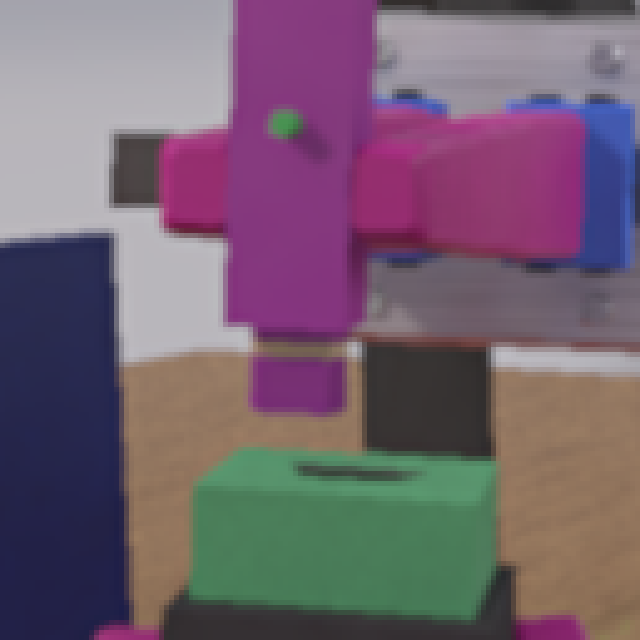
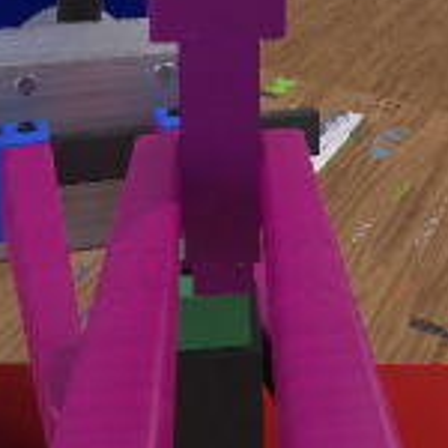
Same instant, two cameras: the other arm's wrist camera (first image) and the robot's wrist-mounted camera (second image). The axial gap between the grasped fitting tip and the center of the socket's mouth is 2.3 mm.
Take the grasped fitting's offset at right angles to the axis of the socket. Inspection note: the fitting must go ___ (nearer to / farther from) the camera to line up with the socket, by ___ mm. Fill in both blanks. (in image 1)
Nearer to, 9.9 mm

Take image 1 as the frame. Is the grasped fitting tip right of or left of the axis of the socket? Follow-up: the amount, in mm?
left, 4.4 mm

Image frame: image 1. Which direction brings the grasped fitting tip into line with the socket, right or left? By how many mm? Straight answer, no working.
right, 4.4 mm

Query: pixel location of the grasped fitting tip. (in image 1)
[294, 412]

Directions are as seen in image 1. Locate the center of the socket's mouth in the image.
[352, 473]

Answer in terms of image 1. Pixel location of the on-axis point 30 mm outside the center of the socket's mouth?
[367, 49]

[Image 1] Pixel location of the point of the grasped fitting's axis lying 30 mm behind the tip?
[307, 20]

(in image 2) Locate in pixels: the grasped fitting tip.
[223, 289]

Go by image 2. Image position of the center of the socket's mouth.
[175, 268]

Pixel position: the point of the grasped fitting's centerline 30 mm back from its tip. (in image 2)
[219, 72]

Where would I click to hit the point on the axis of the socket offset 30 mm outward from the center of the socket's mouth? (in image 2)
[167, 60]

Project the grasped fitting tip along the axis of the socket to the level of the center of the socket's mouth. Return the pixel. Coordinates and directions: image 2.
[223, 305]

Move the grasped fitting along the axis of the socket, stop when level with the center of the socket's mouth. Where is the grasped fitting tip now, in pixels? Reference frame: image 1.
[293, 442]
